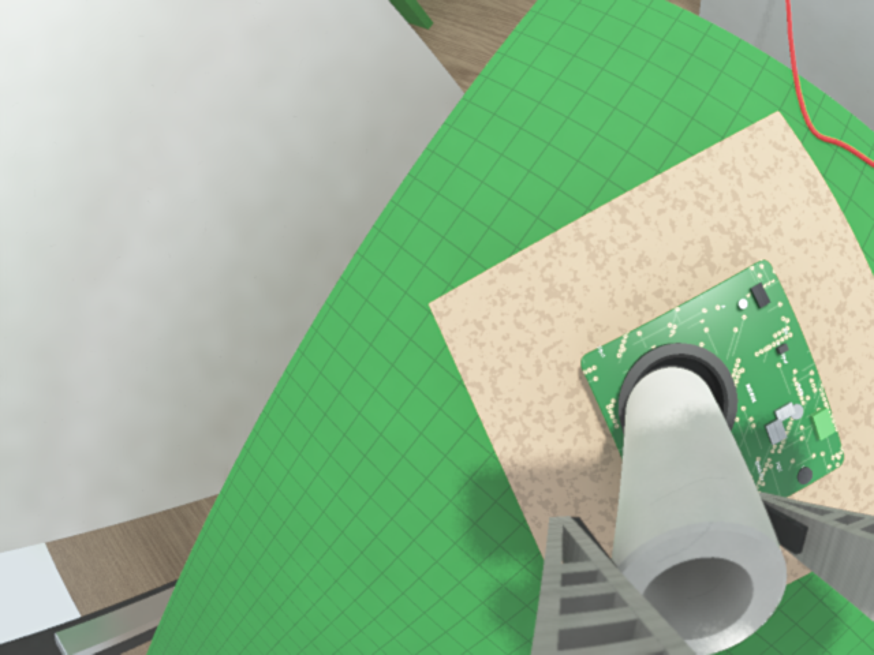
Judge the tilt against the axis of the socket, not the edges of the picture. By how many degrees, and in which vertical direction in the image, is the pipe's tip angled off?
11° up

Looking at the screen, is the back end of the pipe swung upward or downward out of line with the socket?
downward

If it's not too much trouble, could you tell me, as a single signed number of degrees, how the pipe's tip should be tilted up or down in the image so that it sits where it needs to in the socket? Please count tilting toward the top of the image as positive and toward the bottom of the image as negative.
-11°

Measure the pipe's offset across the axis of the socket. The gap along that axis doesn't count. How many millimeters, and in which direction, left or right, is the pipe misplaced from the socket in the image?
4.2 mm, left
